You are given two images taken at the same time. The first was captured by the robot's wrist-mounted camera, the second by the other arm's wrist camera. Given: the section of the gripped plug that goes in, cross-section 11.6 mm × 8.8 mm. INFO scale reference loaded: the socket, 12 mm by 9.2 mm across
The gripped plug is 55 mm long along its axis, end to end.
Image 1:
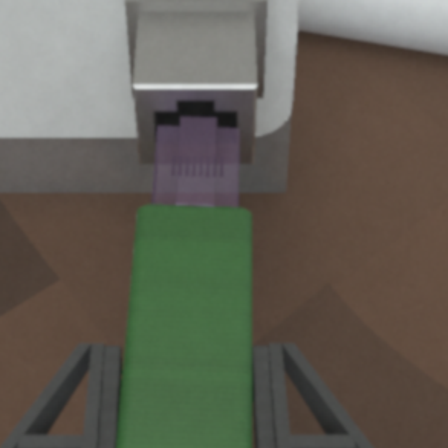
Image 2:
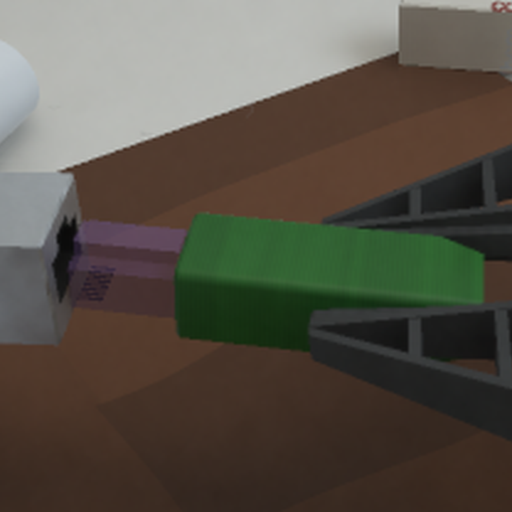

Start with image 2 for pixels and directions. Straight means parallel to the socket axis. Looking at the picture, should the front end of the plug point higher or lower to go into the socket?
lower
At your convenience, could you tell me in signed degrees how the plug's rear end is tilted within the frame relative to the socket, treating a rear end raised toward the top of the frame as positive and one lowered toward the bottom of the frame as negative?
-4°
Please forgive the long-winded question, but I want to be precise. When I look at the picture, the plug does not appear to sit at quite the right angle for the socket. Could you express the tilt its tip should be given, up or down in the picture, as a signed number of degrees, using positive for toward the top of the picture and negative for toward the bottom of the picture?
-4°
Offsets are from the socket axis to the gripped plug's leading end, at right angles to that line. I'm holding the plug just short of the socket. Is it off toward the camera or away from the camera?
It's off away from the camera.
